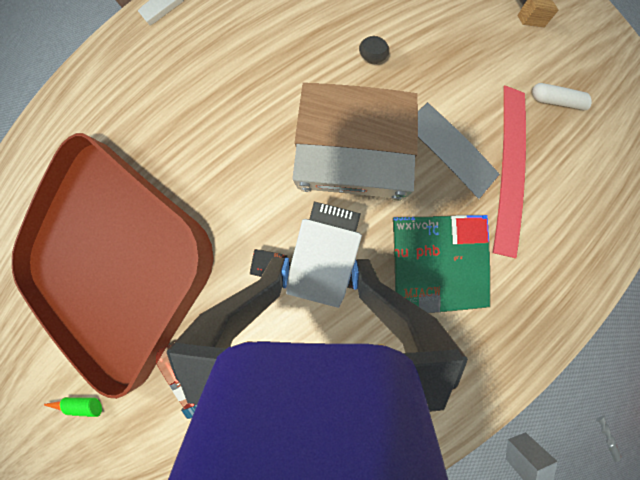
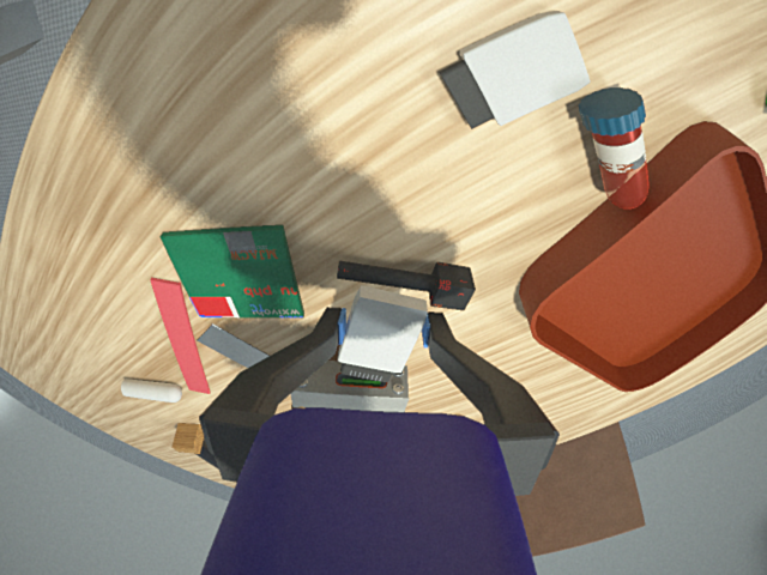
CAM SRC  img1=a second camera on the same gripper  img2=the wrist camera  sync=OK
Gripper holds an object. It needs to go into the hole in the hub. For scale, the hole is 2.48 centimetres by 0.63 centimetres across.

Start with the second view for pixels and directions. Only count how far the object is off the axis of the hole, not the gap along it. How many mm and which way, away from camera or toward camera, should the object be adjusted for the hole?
2 mm away from the camera.
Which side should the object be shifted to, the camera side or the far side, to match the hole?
The far side, 2 mm.
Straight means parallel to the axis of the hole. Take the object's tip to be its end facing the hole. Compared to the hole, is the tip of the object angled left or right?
Left.
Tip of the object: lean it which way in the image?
Right
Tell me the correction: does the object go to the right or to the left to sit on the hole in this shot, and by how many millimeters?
To the left, 1 millimeter
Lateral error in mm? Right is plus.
1 mm
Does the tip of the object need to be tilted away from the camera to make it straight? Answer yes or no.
yes
